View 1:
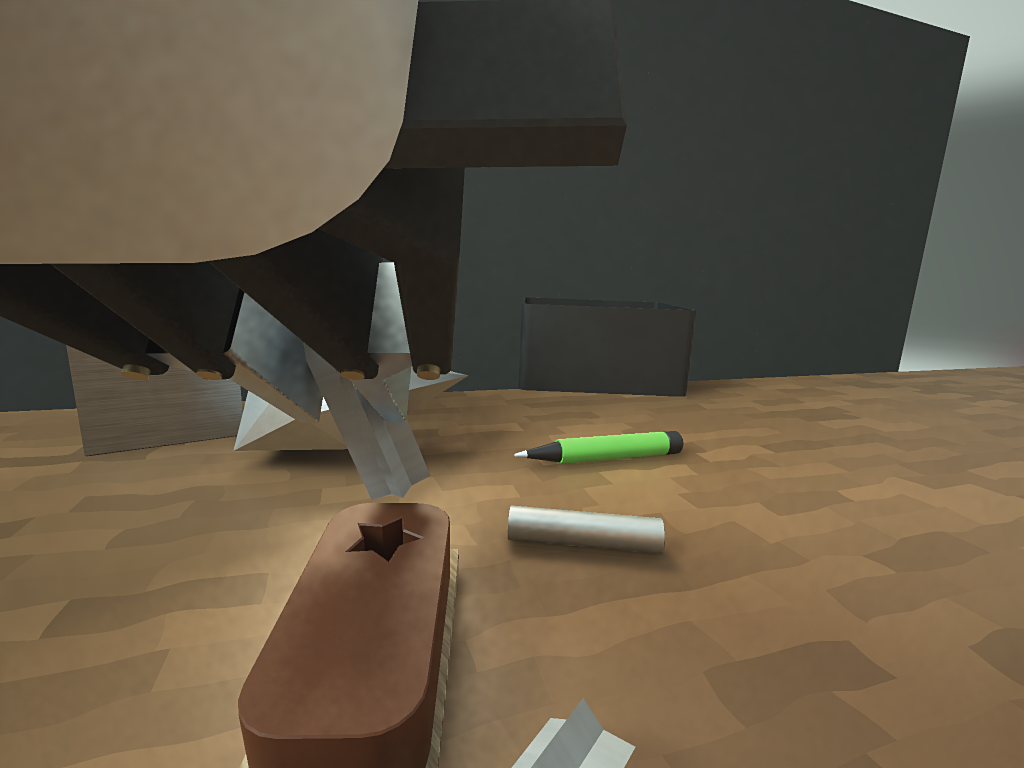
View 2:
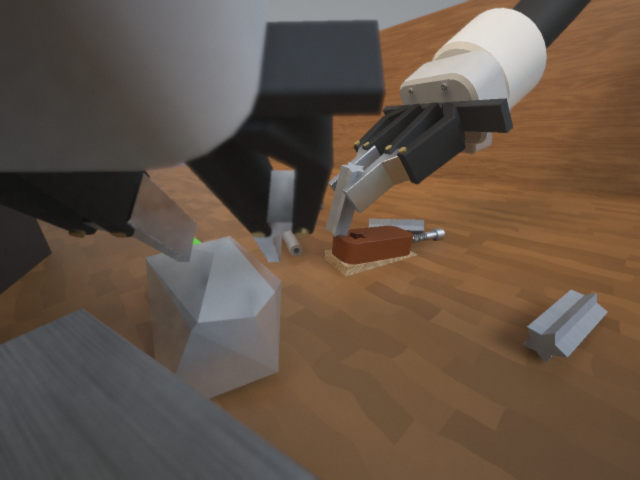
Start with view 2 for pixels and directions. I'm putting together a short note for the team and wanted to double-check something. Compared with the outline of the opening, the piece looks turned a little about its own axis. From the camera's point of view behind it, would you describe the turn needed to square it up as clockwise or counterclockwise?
Counterclockwise
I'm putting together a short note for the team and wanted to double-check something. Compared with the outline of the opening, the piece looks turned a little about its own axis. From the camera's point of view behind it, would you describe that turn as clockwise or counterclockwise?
Clockwise
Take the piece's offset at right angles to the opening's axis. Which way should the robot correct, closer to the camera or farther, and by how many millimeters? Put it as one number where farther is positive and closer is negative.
+9 mm
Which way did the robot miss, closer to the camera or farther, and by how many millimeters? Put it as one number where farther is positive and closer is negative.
-9 mm
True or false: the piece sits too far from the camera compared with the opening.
False
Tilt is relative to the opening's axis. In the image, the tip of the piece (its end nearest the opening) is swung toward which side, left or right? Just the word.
left
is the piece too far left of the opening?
yes
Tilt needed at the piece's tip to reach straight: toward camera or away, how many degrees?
Toward, 16°
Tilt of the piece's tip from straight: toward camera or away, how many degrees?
Away, 16°
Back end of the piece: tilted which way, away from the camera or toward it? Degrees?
Toward the camera, 16°
